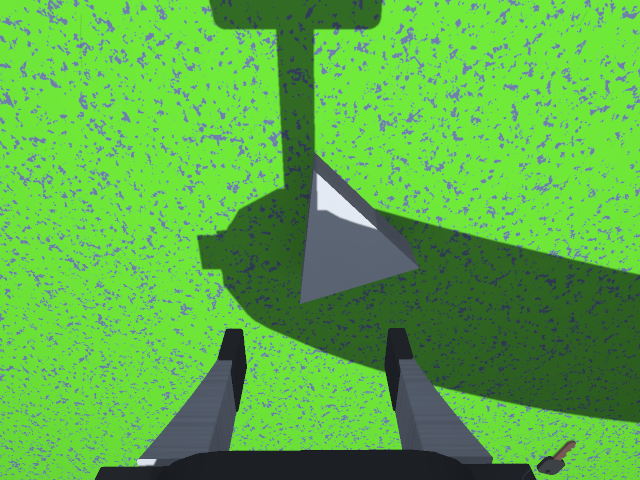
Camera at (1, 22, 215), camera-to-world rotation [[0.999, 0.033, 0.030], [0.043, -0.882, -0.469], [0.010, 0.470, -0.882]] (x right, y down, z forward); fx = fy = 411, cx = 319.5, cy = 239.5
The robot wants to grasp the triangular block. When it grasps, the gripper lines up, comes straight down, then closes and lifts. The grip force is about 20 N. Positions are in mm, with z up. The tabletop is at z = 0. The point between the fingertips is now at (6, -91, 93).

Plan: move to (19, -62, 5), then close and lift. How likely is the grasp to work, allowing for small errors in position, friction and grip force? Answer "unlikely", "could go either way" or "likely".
could go either way
